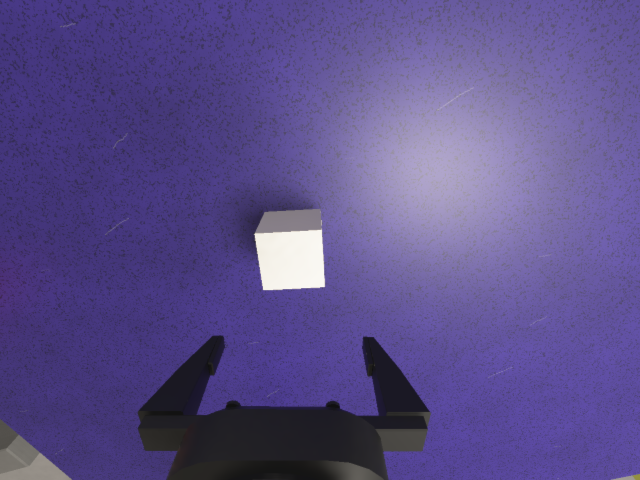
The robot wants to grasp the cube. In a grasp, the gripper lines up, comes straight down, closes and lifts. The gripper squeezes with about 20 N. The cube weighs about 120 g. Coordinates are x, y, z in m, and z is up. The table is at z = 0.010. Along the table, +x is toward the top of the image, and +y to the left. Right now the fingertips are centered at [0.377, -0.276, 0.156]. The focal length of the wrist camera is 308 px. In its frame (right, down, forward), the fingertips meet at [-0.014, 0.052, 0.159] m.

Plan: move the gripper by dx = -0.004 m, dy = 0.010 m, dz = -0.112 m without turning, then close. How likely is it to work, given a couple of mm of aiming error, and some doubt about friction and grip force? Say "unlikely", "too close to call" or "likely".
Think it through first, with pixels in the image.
Open fingertips: [249, 250] and [333, 251]
Their height above the table: 0.034 m
Way in: clear.
The fingers overlap it by 0.018 m from their tips.
Width at the pads: 0.051 m
Once gripped, the pads press on it about 5° from head-on.
Weight: about 120 g
Center of mass: [293, 247], 0.001 m horizontally from the middle of where it's gripped
The pads can hold that.
Answer: likely
